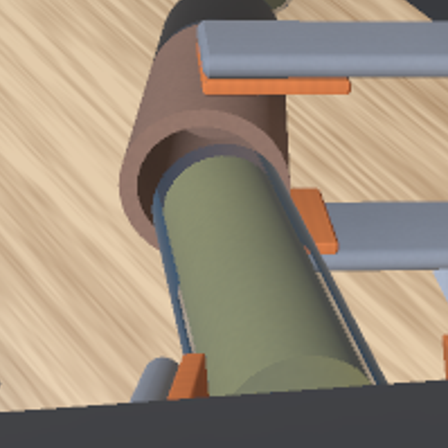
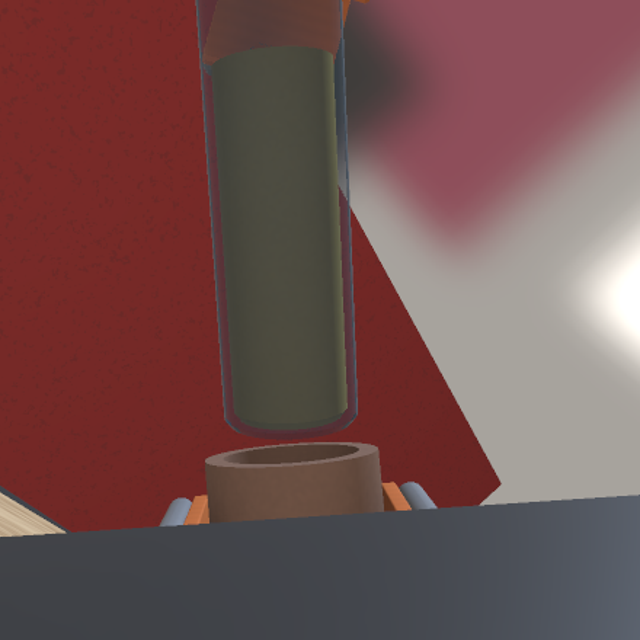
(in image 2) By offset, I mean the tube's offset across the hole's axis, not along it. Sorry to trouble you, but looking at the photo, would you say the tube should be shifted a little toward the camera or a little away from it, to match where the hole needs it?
away
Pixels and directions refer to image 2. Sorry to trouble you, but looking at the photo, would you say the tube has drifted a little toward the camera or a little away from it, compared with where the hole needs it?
toward
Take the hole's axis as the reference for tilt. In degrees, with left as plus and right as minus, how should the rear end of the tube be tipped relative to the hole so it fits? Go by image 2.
+1.8°
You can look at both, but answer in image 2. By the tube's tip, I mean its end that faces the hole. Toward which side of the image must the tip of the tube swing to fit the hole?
Right
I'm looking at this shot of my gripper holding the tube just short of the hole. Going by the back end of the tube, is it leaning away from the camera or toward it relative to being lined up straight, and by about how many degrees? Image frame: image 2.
Toward the camera, 11.8°
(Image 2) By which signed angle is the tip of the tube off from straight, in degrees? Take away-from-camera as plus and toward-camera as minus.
+11.8°
